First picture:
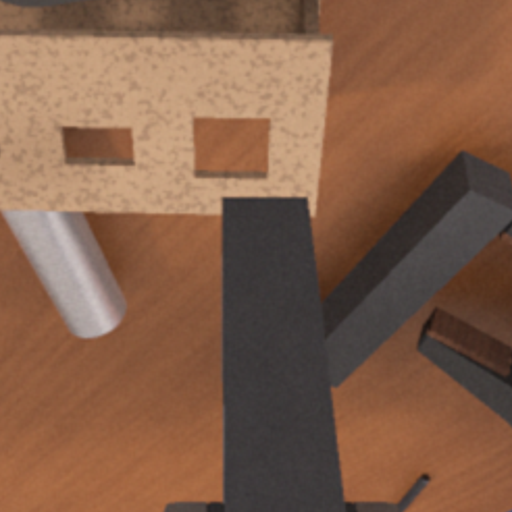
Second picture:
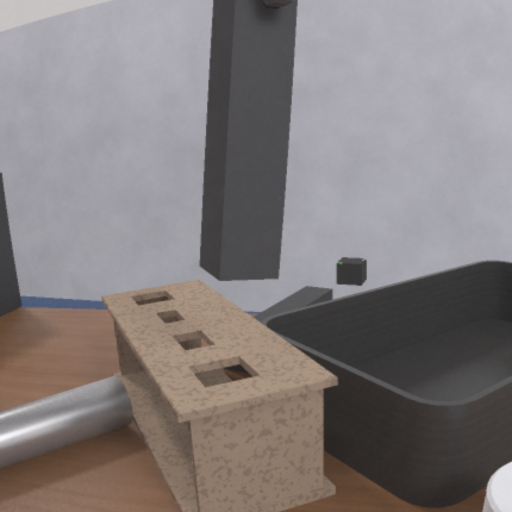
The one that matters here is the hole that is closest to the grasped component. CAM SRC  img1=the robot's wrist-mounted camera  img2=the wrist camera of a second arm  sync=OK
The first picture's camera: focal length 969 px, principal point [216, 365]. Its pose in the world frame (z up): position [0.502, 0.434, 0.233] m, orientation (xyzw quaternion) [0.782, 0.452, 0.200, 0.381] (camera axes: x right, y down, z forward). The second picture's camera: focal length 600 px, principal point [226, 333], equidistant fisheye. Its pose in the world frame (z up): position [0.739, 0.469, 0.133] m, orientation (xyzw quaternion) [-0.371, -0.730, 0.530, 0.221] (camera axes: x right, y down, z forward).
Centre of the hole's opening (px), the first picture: [231, 149]
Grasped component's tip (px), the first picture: [263, 231]
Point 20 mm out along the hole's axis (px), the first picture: [228, 210]
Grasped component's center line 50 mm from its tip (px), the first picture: [274, 417]
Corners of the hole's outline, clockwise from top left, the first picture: [192, 117], [270, 118], [267, 179], [194, 177]
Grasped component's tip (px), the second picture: [238, 272]
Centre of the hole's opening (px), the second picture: [223, 370]
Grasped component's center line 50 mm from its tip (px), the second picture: [249, 83]
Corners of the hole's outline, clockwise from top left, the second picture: [187, 366], [239, 356], [260, 375], [205, 387]
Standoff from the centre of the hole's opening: 30.6 mm
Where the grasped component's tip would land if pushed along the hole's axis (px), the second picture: [244, 376]
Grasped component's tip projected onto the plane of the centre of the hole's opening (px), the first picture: [263, 134]
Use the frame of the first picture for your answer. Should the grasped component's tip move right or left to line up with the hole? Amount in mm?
Left, 7.0 mm
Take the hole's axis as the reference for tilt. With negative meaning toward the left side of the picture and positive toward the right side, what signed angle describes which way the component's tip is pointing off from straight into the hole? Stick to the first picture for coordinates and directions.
-2°
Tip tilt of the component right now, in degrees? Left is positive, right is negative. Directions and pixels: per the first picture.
+2°
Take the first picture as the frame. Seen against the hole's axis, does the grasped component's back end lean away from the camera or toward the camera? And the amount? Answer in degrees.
Toward, 7 degrees
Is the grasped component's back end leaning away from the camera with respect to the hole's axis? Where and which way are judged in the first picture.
No
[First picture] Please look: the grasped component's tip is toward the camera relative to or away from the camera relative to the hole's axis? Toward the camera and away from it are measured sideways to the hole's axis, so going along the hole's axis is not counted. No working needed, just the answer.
Toward
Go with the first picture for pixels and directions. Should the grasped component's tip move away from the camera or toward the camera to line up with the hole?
Away
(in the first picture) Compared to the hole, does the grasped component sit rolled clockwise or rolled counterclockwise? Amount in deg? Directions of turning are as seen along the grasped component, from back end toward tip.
0 degrees
